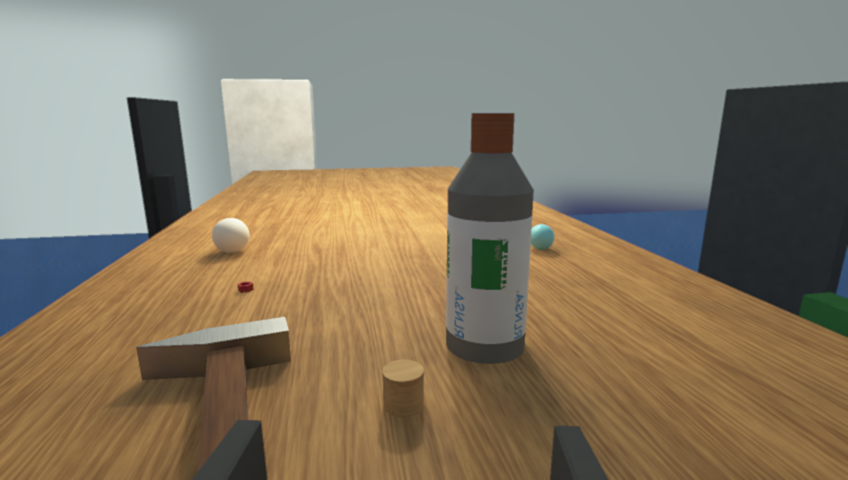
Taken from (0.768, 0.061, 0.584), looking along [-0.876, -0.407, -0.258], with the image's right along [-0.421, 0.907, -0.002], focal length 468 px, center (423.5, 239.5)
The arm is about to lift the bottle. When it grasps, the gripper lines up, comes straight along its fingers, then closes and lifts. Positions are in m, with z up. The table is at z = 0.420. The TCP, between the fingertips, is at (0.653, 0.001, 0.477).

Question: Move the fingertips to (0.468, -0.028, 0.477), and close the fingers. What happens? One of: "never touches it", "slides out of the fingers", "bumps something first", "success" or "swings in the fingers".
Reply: success

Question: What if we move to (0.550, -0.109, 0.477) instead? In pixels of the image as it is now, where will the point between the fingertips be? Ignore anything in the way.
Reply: (323, 295)

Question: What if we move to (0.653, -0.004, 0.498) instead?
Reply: (390, 393)

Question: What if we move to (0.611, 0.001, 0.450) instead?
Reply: (452, 446)

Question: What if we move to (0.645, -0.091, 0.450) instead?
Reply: (227, 435)

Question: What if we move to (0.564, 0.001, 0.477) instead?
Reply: (488, 338)

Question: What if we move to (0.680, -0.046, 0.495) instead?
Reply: (230, 417)
